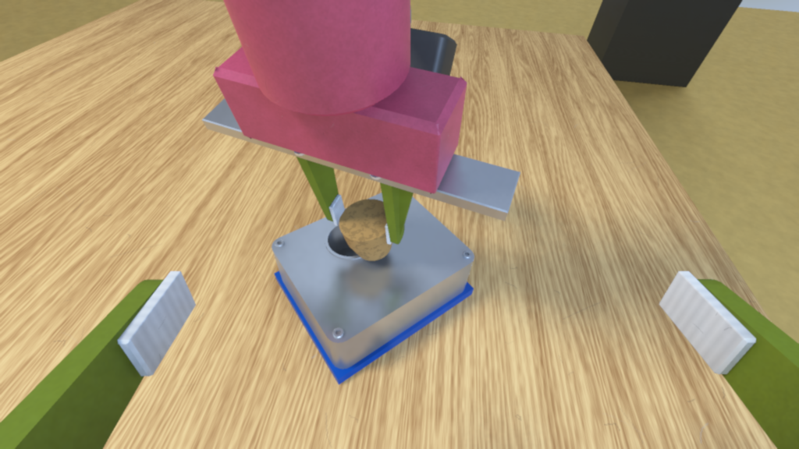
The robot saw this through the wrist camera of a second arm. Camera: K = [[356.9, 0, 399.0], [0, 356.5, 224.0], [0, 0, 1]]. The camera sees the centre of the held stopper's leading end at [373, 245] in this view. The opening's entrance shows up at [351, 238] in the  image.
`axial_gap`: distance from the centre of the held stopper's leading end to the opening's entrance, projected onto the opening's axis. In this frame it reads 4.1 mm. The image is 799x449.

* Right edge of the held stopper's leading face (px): [391, 243]
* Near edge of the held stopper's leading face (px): [375, 260]
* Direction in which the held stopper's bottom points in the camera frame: [0.12, 0.63, 0.77]
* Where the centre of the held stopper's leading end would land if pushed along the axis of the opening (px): [373, 250]
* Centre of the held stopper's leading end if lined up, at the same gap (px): [350, 234]
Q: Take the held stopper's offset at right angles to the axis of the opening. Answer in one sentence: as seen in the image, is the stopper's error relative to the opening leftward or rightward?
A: Its error is rightward.
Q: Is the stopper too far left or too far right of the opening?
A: right
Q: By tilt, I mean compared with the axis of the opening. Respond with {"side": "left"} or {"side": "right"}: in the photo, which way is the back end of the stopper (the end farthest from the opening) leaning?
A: {"side": "left"}
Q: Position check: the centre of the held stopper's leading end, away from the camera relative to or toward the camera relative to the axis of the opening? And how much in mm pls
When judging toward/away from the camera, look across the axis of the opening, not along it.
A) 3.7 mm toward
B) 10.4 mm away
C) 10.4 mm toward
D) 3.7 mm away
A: C
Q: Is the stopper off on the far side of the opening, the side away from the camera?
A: No
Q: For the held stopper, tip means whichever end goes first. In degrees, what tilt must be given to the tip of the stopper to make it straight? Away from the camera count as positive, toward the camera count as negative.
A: -3°
